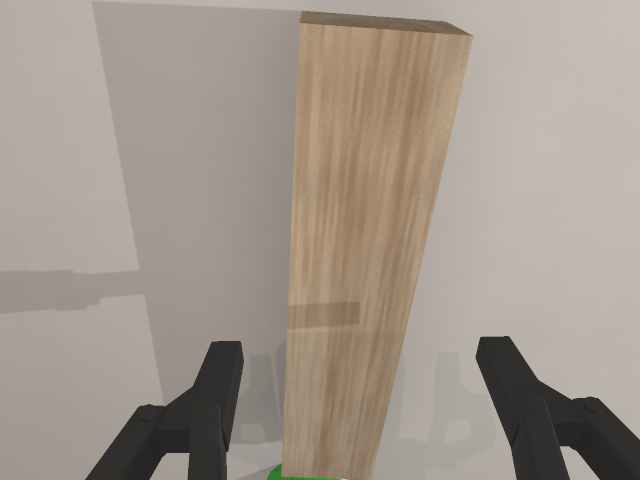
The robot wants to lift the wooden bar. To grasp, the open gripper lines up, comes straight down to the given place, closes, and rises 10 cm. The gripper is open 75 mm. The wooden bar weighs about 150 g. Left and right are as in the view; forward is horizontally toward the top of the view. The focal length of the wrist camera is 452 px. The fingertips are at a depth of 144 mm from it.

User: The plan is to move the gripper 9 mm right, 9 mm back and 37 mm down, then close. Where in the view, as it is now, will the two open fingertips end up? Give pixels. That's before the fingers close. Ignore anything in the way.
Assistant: [279, 297] and [467, 294]

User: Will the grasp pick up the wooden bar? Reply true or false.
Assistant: true
